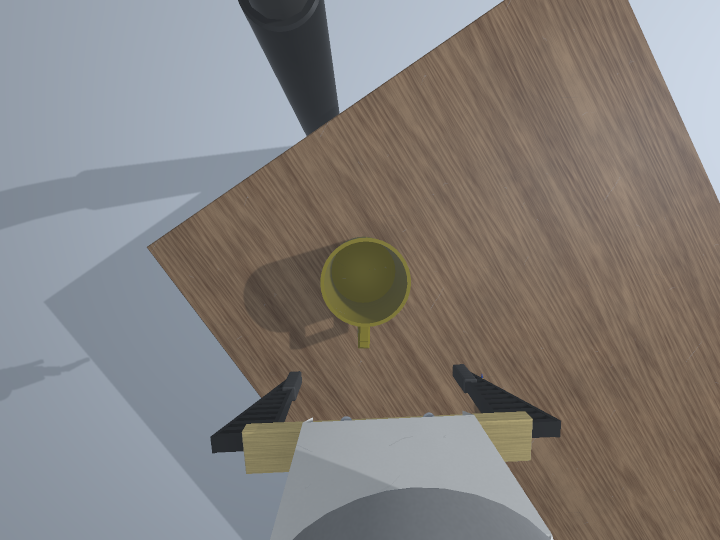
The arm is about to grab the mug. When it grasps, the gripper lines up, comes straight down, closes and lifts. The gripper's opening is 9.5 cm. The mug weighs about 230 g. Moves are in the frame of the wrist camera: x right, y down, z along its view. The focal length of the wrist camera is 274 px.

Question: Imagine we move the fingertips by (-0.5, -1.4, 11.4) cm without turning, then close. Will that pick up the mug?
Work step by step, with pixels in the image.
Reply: Open fingertips: (320, 321) and (411, 317)
Their height above the table: 6.1 cm
Way in: clear.
The fingers overlap it by 2.3 cm from their tips.
Width at the pads: 3.4 cm
Once gripped, the pads press on it head-on.
Weight: about 230 g
Center of mass: (364, 280), 3.6 cm horizontally from the middle of where it's gripped
The pads can hold that.
Answer: Yes.

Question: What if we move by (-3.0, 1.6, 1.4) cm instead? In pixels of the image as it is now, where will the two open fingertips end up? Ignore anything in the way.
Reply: (262, 392) and (401, 386)

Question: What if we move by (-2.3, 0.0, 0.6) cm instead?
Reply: (269, 373) and (414, 367)

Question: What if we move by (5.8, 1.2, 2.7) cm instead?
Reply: (389, 378) and (519, 372)

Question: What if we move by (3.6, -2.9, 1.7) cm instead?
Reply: (358, 326) and (495, 320)

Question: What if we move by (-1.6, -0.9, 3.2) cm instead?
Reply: (289, 347) and (416, 342)

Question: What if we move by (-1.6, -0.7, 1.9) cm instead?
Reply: (285, 356) and (421, 350)

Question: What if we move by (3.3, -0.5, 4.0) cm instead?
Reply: (355, 350) and (477, 344)

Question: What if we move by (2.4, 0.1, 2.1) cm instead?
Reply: (341, 367) and (476, 361)
